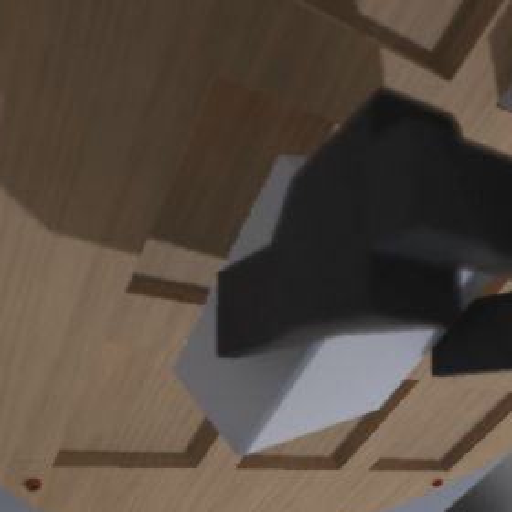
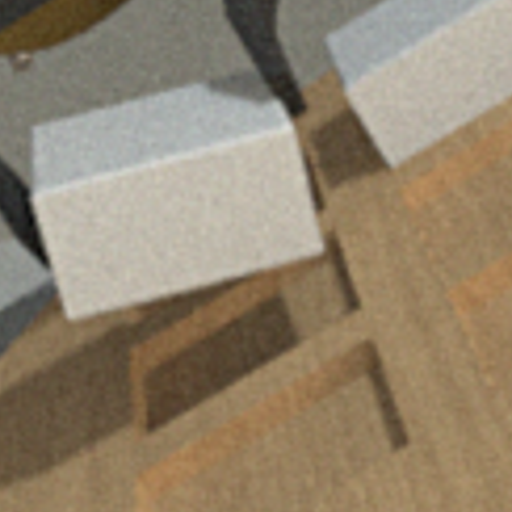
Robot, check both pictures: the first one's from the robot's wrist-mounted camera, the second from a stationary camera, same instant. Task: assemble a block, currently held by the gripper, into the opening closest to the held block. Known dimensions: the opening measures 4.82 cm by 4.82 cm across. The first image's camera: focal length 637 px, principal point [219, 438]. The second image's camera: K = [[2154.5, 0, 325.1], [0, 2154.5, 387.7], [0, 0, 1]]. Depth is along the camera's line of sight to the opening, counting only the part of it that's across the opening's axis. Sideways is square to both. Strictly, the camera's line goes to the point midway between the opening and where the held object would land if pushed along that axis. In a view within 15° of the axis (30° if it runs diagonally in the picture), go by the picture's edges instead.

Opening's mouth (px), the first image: [263, 222]
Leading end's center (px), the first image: [300, 267]
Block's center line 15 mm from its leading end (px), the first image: [347, 317]
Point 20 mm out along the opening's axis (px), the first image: [298, 279]
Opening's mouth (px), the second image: [238, 330]
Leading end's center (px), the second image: [187, 250]
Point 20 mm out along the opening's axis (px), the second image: [182, 246]
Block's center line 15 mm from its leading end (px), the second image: [166, 175]
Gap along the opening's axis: 18.4 mm
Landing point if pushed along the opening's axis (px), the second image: [238, 327]
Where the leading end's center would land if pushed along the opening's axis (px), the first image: [266, 216]
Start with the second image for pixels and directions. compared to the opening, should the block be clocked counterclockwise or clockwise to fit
clockwise
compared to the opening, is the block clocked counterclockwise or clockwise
counterclockwise
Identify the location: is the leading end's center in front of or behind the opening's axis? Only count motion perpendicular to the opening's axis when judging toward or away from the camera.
Behind
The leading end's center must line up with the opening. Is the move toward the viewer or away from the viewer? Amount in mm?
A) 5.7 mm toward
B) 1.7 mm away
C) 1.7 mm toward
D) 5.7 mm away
C
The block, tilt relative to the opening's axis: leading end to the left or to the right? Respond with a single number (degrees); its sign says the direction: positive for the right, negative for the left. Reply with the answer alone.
-17
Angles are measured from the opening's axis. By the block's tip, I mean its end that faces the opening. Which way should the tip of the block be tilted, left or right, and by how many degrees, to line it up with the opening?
Right, 17 degrees
